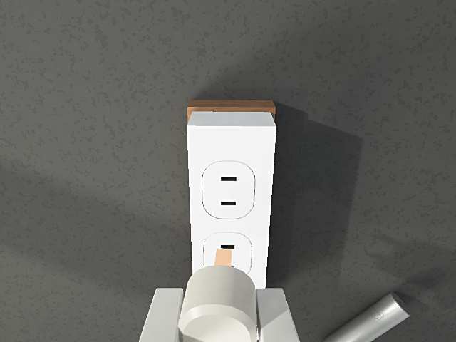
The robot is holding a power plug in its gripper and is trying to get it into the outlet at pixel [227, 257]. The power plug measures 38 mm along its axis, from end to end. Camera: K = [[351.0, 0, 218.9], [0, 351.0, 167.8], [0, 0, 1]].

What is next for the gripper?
Swing the power plug's tail end 2.8° right, pivoting on its leading end. Move the power plug 1.5 mm right and 18.1 mm farther from the camera. Then push it straight in.
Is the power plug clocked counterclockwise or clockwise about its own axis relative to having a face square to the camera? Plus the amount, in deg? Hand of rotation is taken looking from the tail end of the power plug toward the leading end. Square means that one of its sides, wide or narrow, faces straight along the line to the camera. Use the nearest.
4.2° counterclockwise
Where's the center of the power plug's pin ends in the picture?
(224, 263)
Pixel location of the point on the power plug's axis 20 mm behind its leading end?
(220, 298)
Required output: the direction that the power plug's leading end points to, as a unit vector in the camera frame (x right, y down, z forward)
[0.07, -0.39, 0.92]
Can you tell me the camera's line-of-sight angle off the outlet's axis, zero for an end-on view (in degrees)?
38.3
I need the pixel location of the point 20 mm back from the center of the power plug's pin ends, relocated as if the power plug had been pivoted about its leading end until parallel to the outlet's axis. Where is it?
(223, 299)
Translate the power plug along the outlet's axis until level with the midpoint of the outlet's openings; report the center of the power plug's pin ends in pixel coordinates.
(224, 226)
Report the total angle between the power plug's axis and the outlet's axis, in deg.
3.1
